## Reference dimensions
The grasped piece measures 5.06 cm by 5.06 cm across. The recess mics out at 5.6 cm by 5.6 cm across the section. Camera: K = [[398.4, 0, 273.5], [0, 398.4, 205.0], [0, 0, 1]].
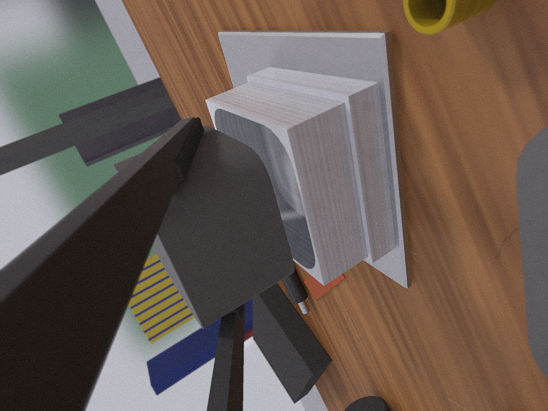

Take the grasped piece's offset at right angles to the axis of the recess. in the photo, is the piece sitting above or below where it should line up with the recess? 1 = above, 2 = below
2
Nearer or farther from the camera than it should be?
farther
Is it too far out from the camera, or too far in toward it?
Too far out from the camera, 1.7 mm.
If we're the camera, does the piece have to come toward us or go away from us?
toward us
